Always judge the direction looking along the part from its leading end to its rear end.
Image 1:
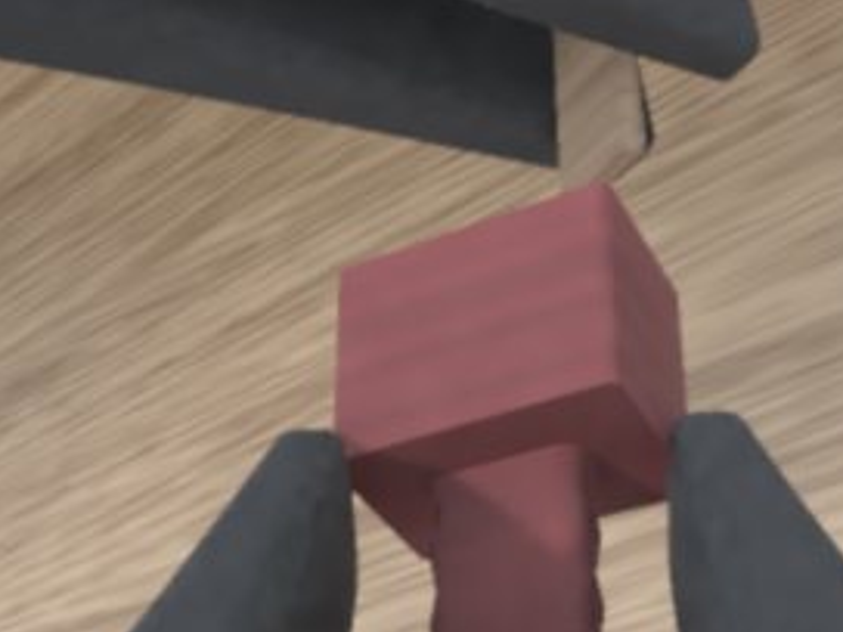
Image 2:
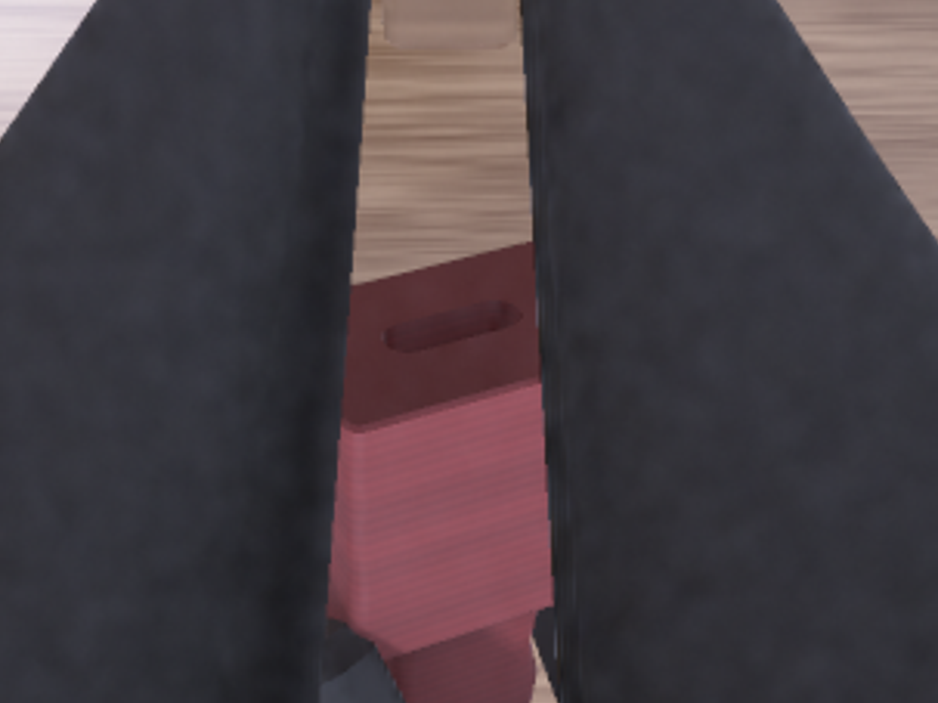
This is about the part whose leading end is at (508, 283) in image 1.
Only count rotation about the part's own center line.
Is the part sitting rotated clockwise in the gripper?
yes
